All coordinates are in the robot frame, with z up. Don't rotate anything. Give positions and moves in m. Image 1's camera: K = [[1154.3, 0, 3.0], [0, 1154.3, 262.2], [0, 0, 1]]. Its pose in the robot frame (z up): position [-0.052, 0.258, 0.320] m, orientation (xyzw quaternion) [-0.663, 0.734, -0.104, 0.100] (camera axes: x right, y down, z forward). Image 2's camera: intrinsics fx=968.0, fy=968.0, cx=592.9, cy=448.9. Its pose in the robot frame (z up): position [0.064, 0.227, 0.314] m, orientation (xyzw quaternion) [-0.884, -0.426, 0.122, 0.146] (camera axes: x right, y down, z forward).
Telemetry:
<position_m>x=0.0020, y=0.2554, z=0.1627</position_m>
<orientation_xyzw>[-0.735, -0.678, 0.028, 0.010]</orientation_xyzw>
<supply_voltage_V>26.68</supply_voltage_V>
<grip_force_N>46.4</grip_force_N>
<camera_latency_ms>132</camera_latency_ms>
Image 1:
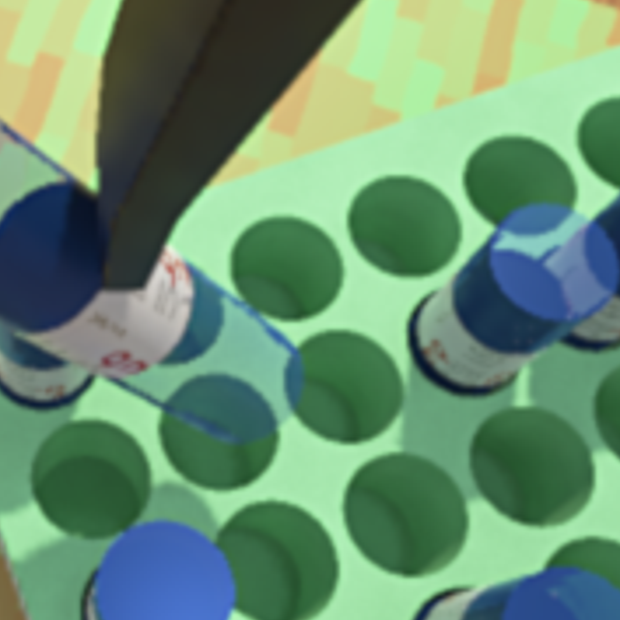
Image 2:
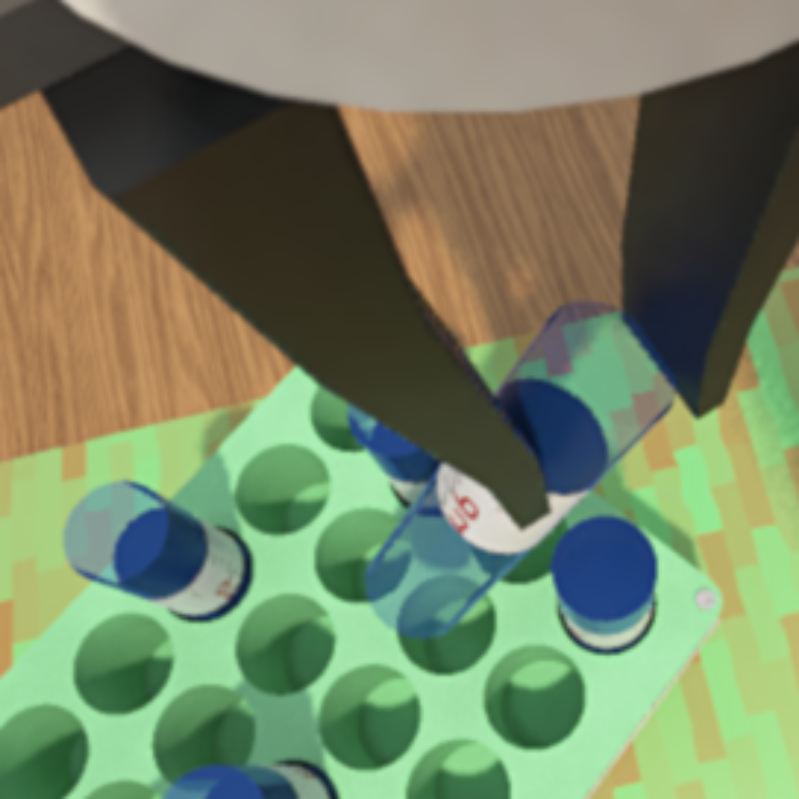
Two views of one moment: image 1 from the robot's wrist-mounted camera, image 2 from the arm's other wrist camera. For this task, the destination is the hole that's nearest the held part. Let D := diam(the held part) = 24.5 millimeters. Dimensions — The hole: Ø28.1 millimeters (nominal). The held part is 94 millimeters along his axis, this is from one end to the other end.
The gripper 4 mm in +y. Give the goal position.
x=0.0020, y=0.2594, z=0.1627
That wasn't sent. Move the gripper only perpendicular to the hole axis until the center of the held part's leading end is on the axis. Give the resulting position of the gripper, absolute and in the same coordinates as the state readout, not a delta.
x=0.0029, y=0.2542, z=0.1626
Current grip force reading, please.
46.4 N
